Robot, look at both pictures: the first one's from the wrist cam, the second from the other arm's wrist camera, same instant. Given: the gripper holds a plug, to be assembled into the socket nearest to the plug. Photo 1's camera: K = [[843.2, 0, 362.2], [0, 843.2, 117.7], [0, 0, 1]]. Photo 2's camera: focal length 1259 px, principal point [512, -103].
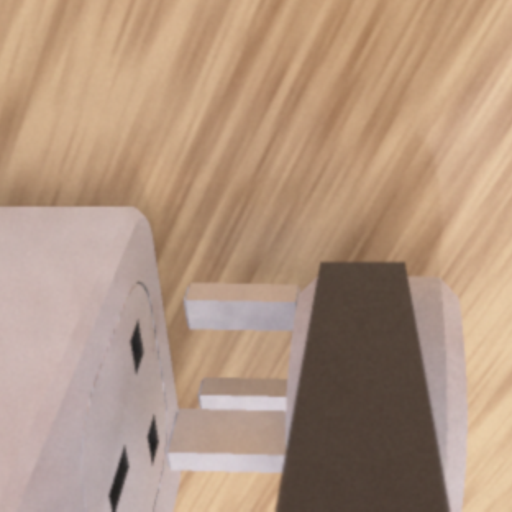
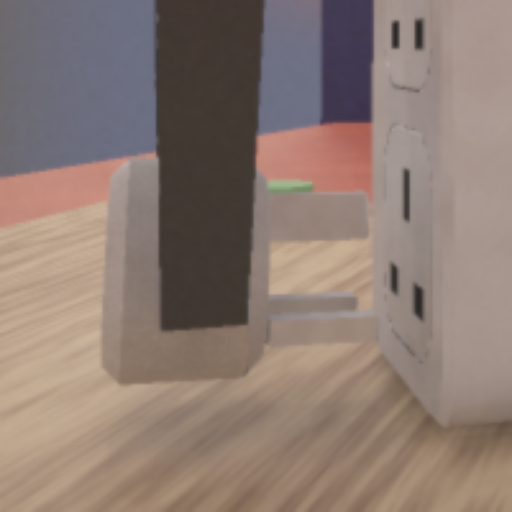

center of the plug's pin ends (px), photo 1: [182, 398]
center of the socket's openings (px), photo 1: [131, 440]
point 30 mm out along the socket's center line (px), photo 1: [317, 441]
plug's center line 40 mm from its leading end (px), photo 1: [433, 404]
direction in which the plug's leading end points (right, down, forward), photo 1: [-1.00, -0.01, 0.03]
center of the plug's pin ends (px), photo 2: [366, 258]
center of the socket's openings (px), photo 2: [406, 236]
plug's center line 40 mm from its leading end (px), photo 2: [129, 267]
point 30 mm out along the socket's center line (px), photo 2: [239, 244]
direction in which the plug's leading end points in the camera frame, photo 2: [0.96, 0.04, 0.28]
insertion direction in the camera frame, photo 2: [0.96, 0.02, 0.28]
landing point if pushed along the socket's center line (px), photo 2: [413, 256]
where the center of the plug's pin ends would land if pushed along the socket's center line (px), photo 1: [129, 398]

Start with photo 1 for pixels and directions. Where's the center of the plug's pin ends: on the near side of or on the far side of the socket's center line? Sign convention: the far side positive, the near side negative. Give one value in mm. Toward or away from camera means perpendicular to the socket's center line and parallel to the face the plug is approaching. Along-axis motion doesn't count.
-3.4

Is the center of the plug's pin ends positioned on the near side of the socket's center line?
yes

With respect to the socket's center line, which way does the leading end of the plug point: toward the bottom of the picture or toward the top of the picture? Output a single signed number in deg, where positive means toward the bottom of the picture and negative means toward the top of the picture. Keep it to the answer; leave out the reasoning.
-1

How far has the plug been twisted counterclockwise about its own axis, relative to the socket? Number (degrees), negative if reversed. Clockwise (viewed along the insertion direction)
2
